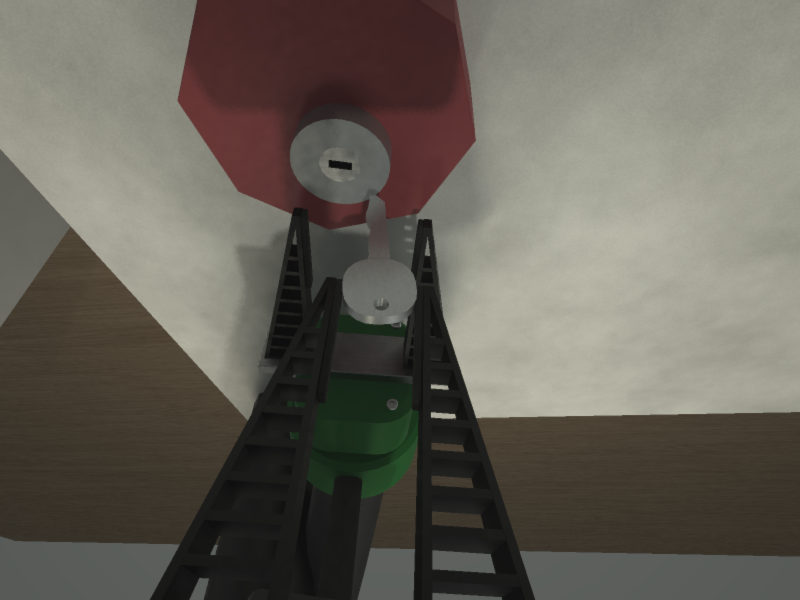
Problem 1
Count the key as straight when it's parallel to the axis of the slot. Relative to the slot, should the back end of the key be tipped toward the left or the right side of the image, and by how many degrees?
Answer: Toward the left side, 8 degrees
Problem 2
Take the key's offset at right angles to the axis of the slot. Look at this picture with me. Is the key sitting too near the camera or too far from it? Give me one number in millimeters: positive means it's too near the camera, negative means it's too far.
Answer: -4.1 mm
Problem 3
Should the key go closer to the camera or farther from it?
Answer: Closer
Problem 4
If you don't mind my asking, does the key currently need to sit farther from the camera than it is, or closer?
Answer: closer
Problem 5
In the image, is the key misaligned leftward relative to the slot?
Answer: No
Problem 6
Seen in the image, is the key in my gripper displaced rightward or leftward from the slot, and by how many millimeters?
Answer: Rightward, 11.8 mm
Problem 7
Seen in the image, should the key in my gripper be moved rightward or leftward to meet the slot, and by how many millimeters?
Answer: Leftward, 11.8 mm
